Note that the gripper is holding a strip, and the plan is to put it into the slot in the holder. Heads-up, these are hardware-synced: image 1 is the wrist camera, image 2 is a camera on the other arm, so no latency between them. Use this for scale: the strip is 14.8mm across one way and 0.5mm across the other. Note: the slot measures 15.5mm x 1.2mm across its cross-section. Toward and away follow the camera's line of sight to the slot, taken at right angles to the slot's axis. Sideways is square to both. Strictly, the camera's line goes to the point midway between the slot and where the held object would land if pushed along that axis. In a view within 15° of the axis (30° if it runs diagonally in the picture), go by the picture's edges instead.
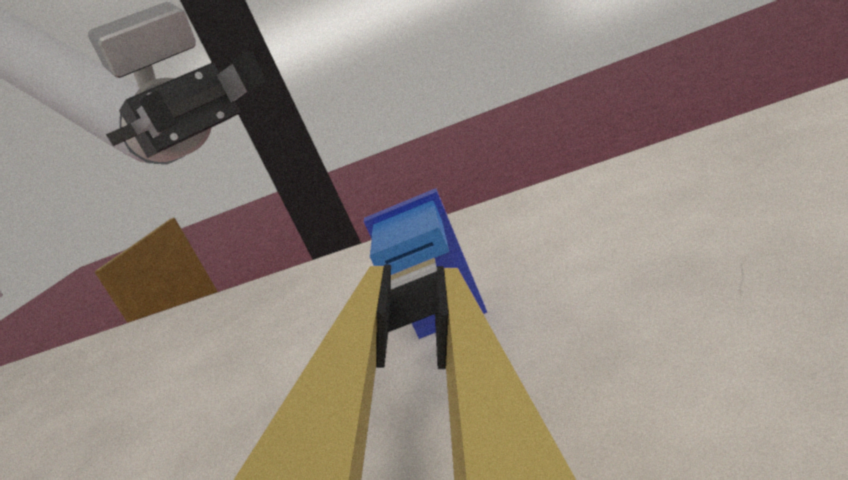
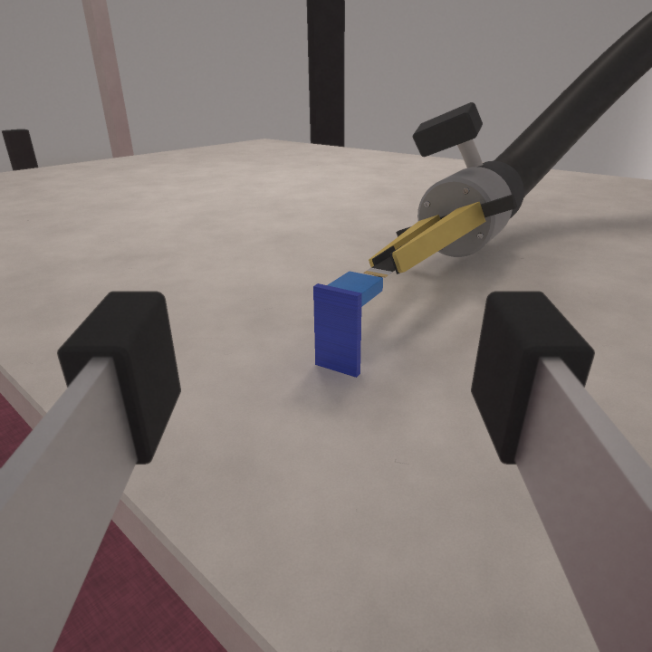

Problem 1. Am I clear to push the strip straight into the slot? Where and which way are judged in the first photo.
Yes. It's lined up and straight, so push it straight in.
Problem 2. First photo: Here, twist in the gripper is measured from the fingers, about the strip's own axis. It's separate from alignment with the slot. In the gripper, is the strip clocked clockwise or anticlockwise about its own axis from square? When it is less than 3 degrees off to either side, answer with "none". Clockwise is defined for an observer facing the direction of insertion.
anticlockwise
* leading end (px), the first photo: (410, 268)
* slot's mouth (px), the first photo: (409, 253)
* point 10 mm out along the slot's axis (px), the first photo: (410, 265)
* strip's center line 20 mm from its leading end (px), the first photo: (412, 297)
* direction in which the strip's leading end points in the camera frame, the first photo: [-0.04, -0.33, 0.94]
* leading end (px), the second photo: (374, 275)
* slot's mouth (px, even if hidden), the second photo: (365, 281)
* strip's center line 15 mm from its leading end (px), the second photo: (384, 267)
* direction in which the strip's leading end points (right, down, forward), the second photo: [-0.52, 0.39, -0.76]
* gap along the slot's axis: 11.6 mm
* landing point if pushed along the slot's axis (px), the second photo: (365, 281)
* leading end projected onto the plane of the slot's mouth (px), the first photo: (409, 254)
